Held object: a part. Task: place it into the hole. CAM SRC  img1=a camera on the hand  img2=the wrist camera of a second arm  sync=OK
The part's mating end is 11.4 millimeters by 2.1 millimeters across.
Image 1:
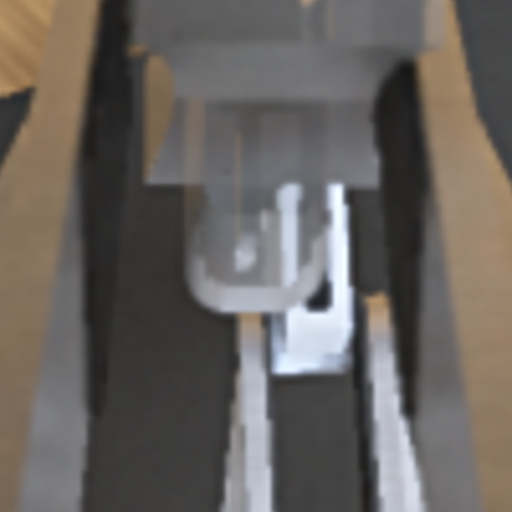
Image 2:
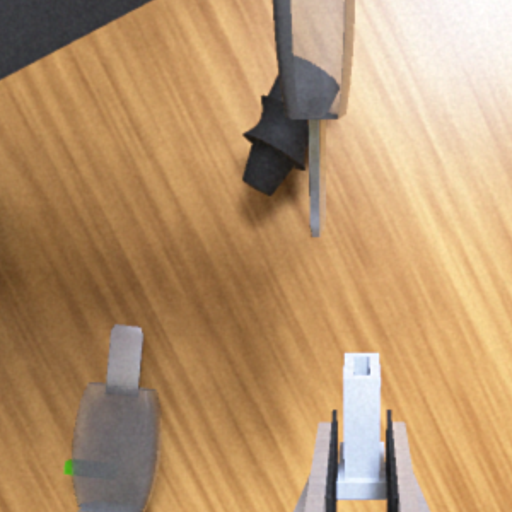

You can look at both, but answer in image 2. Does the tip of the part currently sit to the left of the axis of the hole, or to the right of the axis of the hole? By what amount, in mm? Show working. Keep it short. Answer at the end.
Tip at (318, 232), hole at (361, 365)
Gap along the axis ≈ 27.4 mm
Pushed straight in, it lands at (321, 365)
Its miss has a component of 40.6 px to the left
Scale that way ≈ 4.77 px/mm
Offset = 40.6 / 4.77 = 8.5 mm
Final answer: Left, 8.5 mm
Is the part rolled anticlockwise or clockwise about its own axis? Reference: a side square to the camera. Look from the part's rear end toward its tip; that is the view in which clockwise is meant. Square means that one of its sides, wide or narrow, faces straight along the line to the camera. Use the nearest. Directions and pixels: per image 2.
Clockwise
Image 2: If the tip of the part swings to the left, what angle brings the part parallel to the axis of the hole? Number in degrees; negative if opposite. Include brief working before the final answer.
Tip at (318, 232)
30 mm back along its center line: (317, 63)
If it were straight, that would be at (314, 63)
The difference has a component of 2.5 px to the right
At about 5.57 px/mm, that's 2.5 / 5.57 = 0.4 mm
Its rear end leans asin(0.4 / 30) = 1° that way, so its tip points to the left
Final answer: -1
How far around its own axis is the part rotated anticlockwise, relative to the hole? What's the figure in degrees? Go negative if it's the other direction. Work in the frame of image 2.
-3
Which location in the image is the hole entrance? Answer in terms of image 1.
(315, 256)
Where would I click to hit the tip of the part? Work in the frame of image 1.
(243, 216)
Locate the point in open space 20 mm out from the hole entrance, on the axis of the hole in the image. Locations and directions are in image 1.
(322, 224)
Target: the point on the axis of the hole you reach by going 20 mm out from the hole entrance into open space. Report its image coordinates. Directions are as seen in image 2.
(361, 270)
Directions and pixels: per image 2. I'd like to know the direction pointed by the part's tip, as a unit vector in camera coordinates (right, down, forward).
[-0.02, 0.91, 0.42]
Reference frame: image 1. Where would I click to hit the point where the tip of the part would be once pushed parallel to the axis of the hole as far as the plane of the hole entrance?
(240, 261)
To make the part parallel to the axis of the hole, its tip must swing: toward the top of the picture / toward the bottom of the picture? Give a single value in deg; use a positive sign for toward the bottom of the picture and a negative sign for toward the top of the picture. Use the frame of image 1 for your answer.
1
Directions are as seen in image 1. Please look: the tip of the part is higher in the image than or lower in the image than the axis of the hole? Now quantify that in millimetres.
Lower, 0.6 mm
